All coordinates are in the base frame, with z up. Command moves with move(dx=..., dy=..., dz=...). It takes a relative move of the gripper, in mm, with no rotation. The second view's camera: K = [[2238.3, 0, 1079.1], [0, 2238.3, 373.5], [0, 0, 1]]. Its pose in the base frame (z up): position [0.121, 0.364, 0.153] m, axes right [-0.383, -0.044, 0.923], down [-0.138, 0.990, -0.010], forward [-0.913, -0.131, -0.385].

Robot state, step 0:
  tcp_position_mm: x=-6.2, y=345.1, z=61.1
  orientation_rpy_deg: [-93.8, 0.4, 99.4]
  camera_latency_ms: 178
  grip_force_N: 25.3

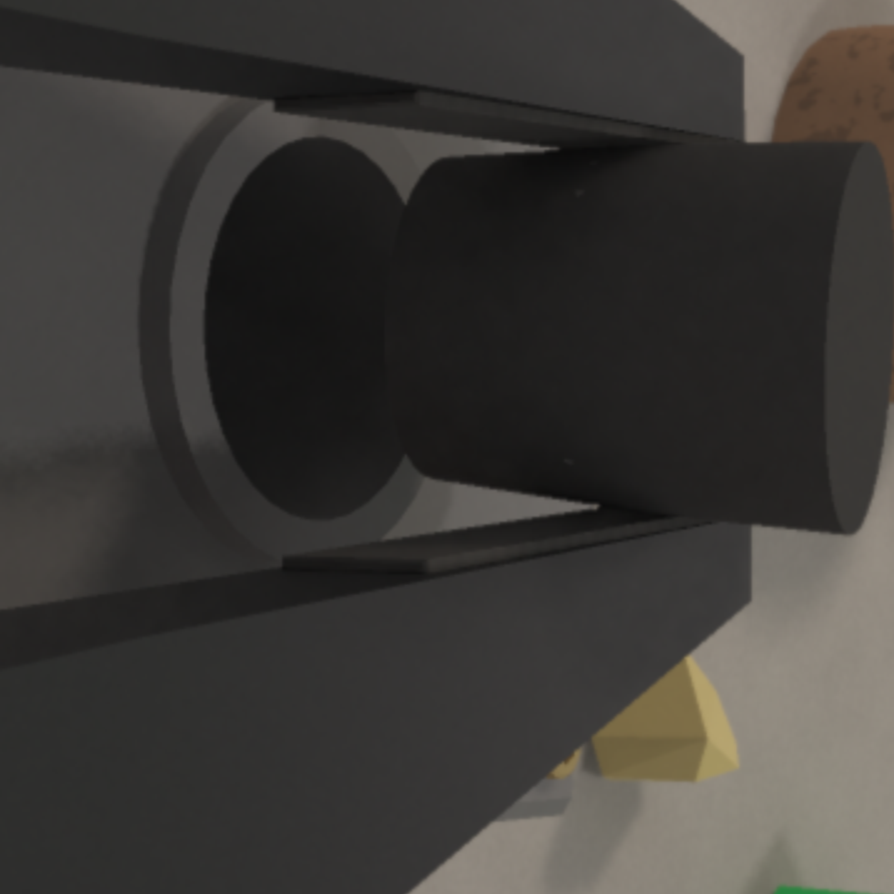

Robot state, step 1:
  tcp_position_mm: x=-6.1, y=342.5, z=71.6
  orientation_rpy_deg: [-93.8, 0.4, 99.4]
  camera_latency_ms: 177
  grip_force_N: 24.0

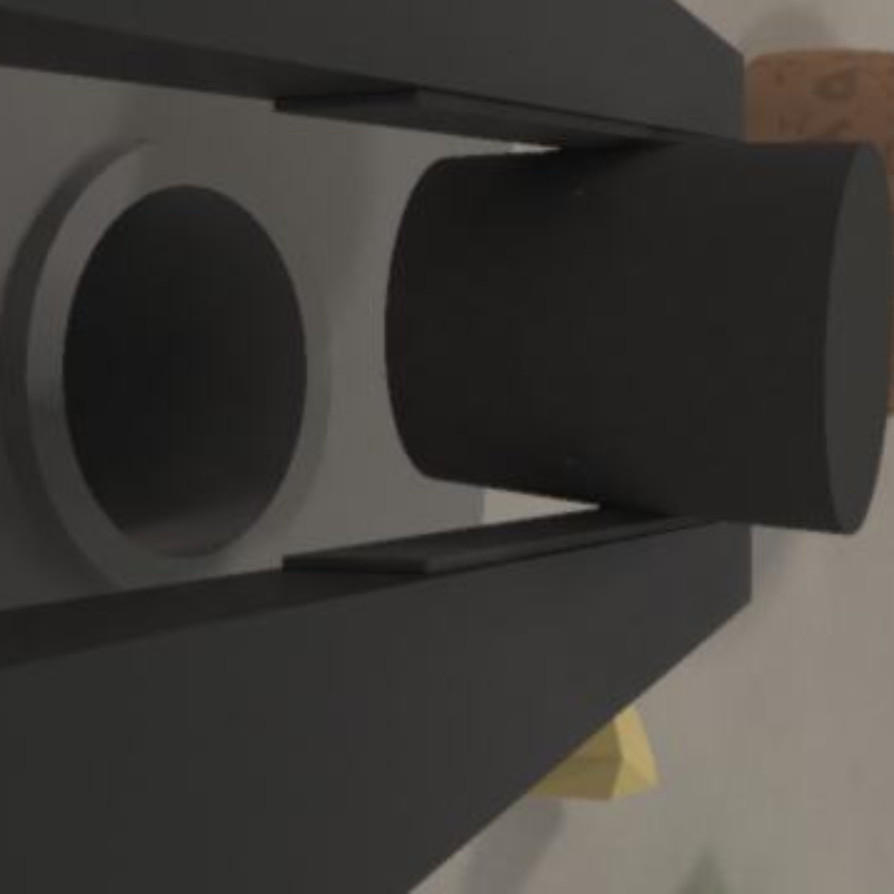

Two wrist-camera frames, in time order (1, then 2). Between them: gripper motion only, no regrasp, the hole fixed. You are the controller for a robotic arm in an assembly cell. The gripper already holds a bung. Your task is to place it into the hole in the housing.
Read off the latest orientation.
[-93.8, 0.4, 99.4]

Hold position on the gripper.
move(dx=0.0, dy=0.0, dz=0.0)

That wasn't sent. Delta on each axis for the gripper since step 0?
x=0.1, y=-2.6, z=10.5
